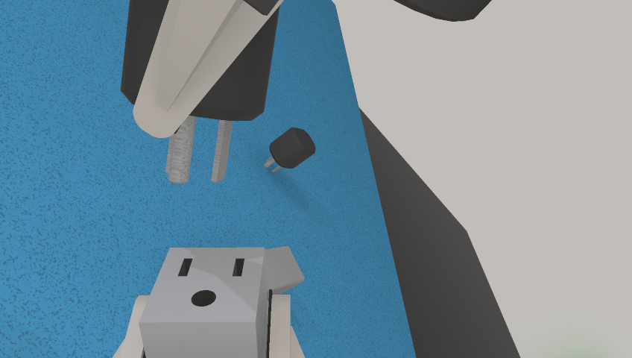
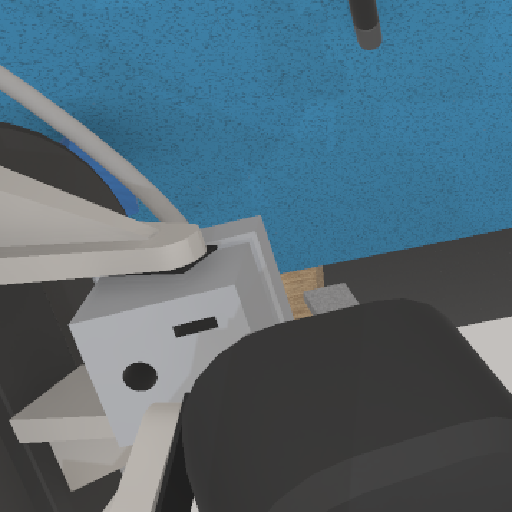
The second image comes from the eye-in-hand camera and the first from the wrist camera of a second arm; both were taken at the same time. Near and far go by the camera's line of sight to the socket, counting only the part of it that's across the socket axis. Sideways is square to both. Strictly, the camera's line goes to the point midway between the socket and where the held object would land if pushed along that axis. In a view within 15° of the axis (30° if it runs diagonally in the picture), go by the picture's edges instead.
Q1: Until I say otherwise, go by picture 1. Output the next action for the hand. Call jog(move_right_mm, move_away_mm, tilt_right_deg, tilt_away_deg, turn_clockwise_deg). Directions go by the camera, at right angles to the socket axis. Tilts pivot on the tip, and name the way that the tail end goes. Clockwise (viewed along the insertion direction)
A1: jog(1.9, -24.0, -14, -15, -12)

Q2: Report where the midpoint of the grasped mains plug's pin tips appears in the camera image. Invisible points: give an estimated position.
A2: [187, 179]

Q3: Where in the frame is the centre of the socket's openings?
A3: [208, 280]

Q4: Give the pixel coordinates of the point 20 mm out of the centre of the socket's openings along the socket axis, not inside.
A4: [199, 205]

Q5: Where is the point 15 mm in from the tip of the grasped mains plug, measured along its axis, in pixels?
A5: [195, 121]

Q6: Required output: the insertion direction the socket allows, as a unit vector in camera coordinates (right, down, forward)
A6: [-0.01, 0.89, 0.47]

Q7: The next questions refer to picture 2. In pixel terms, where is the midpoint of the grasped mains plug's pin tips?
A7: [292, 333]

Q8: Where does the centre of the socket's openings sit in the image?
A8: [176, 367]

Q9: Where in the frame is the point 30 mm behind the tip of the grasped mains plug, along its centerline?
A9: [357, 453]

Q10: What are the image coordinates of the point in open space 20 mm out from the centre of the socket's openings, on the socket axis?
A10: [148, 436]

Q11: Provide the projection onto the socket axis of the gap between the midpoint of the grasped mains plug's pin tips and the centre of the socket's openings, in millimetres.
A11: 15 mm

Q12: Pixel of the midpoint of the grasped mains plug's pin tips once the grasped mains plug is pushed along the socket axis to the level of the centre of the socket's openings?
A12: [299, 292]

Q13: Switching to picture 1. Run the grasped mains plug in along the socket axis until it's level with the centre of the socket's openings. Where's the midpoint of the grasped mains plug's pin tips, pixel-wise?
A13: [193, 227]
